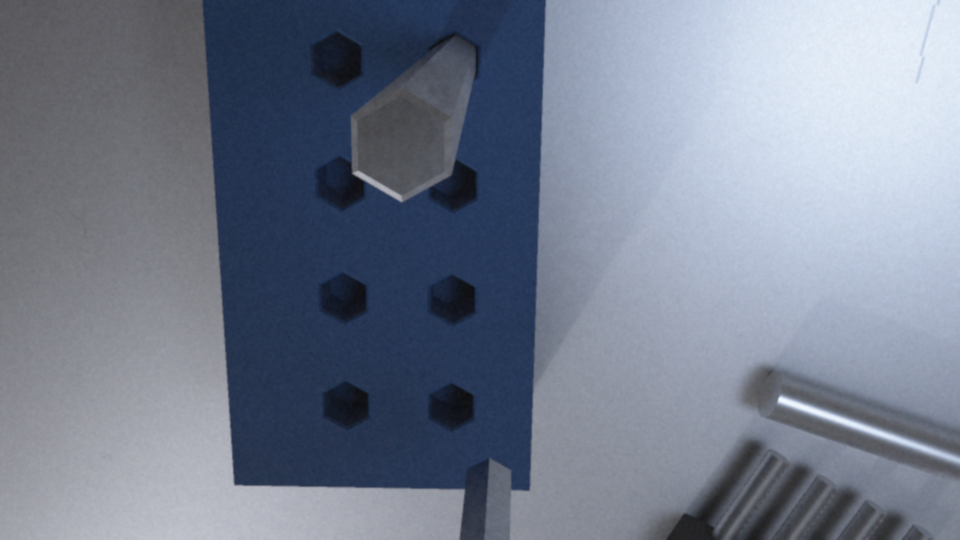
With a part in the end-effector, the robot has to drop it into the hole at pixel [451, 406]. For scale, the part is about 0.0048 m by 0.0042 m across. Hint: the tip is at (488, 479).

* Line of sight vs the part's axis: 30.4°
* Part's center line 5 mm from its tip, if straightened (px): (488, 506)
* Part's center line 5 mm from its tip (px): (487, 507)

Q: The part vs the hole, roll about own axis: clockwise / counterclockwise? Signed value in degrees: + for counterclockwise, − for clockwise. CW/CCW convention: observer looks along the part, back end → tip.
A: -1.1

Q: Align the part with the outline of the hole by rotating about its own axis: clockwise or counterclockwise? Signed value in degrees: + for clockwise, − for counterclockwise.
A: -1.1

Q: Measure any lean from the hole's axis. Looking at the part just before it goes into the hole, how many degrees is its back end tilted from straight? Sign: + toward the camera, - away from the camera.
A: -1.6°

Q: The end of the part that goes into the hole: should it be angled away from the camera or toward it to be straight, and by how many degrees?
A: Away from the camera, 1.6°

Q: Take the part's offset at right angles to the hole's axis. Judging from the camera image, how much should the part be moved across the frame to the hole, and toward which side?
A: 4 mm toward the left

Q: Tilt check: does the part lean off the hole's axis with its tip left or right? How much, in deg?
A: Right, 1.6°
